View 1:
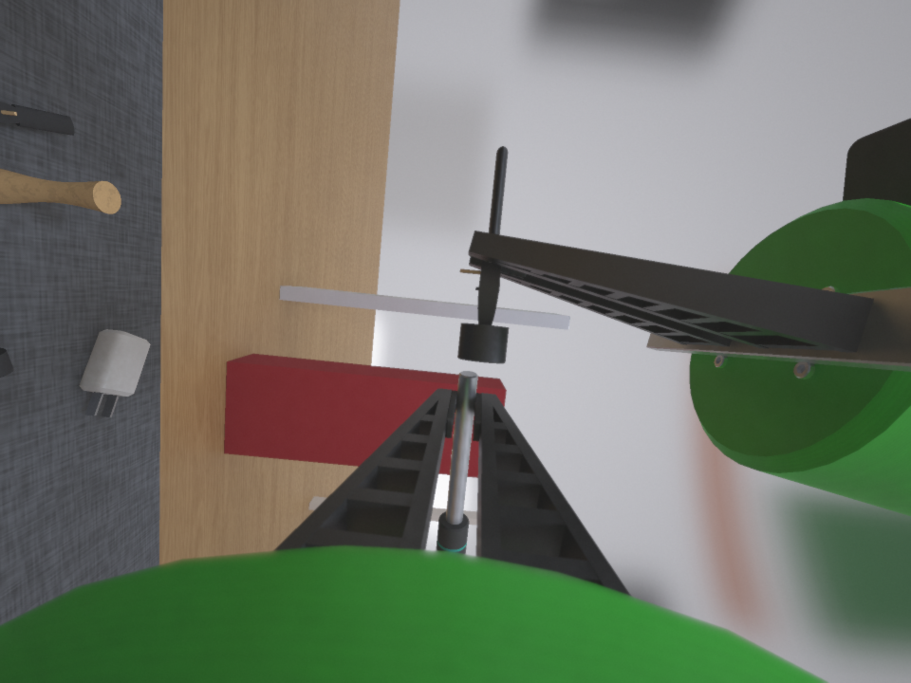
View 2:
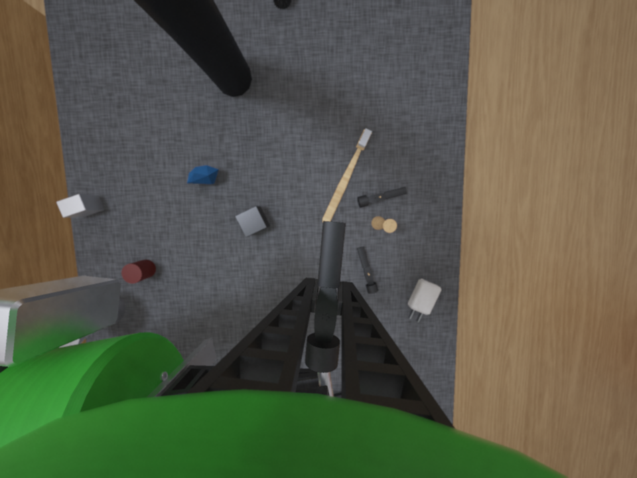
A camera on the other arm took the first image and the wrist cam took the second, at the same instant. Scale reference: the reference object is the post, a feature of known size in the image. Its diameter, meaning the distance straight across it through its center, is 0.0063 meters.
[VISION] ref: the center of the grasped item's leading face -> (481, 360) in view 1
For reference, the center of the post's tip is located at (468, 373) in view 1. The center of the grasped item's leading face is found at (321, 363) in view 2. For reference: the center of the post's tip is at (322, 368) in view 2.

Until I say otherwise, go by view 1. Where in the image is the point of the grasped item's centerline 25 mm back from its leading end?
(489, 284)
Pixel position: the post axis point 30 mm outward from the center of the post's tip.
(477, 281)
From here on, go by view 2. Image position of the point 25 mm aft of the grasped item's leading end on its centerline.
(326, 312)
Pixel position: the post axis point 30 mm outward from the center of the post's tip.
(314, 308)
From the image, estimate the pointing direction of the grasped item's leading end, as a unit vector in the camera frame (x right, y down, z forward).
[-0.09, 0.99, 0.11]
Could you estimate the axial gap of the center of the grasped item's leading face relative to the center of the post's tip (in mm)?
4.8
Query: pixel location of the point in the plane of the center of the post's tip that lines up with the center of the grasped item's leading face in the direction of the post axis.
(322, 372)
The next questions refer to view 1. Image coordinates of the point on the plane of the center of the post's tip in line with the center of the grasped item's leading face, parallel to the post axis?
(479, 374)
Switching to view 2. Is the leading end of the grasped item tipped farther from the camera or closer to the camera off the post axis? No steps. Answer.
farther
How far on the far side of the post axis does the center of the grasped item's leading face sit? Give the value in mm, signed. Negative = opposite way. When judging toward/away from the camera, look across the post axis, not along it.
-3.6
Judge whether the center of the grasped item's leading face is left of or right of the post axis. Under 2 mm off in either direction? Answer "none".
none
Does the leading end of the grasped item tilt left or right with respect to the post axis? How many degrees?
13 deg left
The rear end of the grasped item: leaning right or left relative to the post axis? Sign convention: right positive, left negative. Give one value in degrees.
+13
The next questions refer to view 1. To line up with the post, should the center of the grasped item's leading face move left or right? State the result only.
left
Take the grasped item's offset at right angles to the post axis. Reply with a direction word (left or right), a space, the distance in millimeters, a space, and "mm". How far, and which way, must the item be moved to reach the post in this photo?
left 3.7 mm
